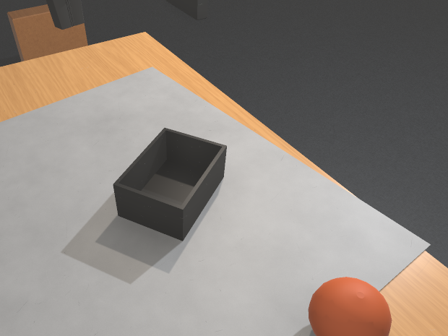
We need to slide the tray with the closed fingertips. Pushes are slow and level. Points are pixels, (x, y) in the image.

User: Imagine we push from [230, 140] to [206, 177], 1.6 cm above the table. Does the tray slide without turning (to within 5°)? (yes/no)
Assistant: no
